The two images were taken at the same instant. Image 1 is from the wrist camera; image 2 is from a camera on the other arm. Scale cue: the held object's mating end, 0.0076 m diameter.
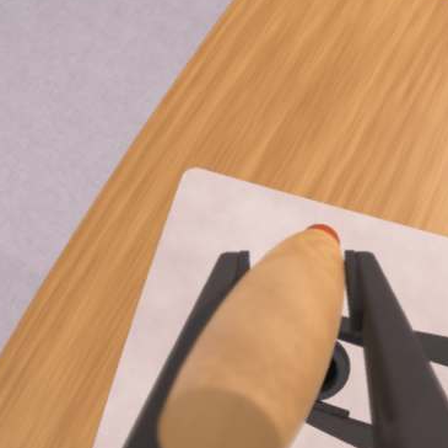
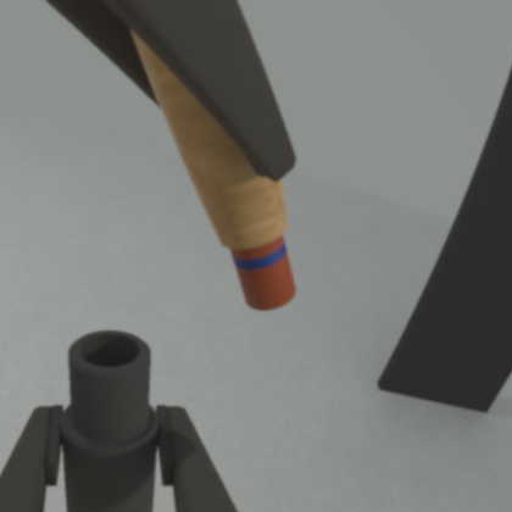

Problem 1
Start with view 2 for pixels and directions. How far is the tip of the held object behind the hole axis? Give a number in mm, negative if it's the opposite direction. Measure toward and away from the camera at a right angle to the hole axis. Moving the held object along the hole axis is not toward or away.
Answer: 11
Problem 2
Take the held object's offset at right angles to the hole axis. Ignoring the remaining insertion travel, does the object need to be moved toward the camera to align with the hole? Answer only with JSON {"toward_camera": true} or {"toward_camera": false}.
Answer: {"toward_camera": true}
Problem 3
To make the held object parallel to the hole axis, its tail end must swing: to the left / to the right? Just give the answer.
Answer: right
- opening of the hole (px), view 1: x=317, y=372
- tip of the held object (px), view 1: x=319, y=243
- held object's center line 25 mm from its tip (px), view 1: x=301, y=279
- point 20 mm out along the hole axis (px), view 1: x=320, y=384
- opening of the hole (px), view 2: x=109, y=349
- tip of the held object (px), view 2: x=271, y=296
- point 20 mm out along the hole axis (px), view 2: x=109, y=203
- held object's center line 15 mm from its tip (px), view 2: x=244, y=201
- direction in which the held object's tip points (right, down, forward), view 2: [0.35, 0.83, 0.44]
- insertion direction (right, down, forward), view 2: [0.00, 0.88, 0.48]
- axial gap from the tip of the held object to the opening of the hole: 4 mm
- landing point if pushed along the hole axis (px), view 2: x=267, y=320
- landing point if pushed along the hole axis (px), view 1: x=319, y=245
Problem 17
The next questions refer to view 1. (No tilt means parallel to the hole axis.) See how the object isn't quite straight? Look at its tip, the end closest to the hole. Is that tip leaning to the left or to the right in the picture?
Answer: Right
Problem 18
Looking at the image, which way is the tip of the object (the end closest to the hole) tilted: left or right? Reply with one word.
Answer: right
